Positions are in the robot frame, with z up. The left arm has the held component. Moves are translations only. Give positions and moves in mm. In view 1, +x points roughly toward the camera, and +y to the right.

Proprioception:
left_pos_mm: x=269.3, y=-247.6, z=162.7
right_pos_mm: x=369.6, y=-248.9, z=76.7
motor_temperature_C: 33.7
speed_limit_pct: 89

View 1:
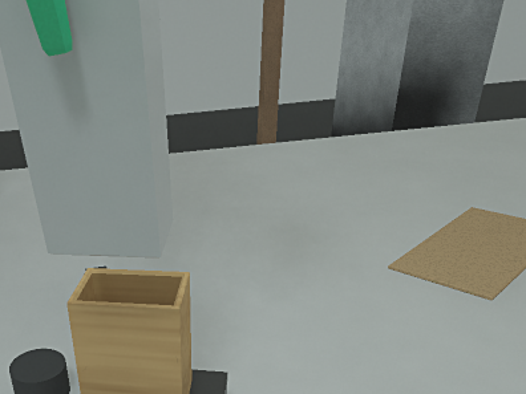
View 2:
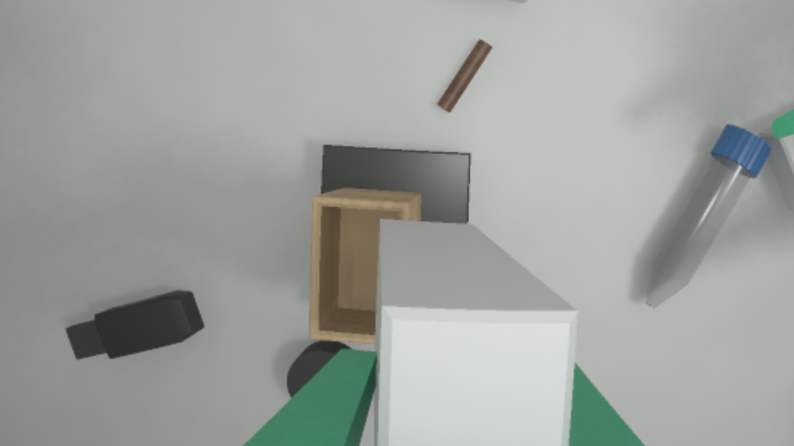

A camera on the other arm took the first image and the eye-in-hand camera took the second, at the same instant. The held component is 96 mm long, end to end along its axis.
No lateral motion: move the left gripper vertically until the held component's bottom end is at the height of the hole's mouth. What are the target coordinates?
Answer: x=269.3, y=-247.6, z=134.0
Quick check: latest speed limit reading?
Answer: 89%
